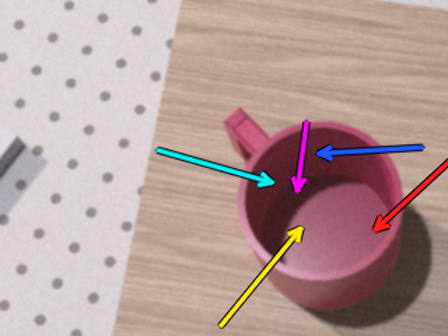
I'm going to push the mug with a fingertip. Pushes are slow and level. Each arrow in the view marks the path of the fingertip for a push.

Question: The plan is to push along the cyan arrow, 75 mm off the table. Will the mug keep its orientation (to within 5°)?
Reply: Yes.
